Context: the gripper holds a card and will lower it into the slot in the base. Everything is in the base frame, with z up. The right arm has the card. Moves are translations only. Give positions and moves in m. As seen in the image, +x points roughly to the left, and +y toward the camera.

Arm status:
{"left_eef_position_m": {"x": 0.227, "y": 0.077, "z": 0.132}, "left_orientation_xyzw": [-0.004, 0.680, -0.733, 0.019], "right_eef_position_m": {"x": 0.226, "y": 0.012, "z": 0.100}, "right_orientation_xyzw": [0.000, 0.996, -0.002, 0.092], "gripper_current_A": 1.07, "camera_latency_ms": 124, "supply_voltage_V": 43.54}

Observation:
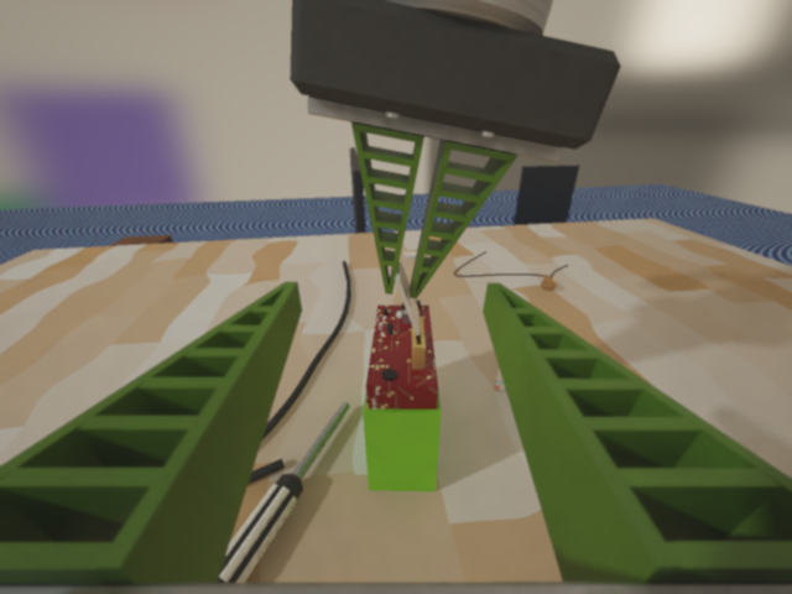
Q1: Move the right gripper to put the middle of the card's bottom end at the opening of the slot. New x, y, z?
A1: {"x": 0.226, "y": 0.017, "z": 0.098}
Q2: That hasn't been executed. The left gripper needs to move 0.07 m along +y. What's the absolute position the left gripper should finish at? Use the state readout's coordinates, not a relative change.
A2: {"x": 0.227, "y": 0.147, "z": 0.132}
